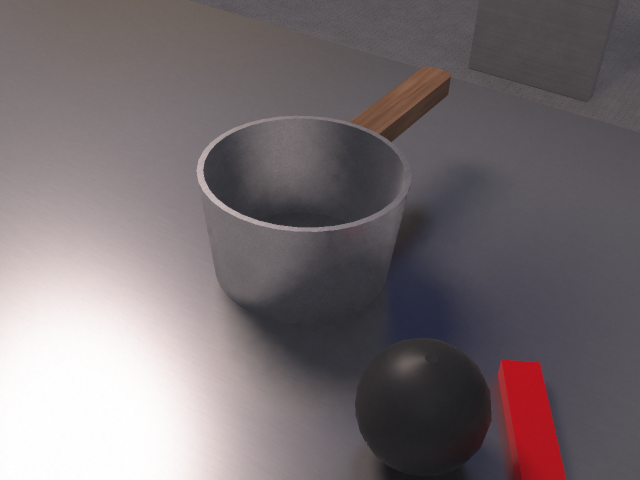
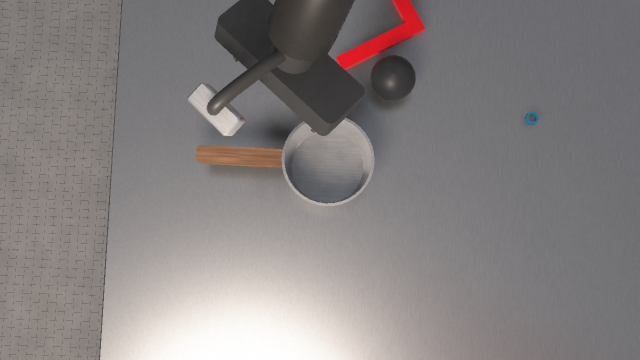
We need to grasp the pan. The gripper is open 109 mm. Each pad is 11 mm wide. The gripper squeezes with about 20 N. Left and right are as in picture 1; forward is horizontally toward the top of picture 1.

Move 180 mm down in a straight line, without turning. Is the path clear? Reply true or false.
true
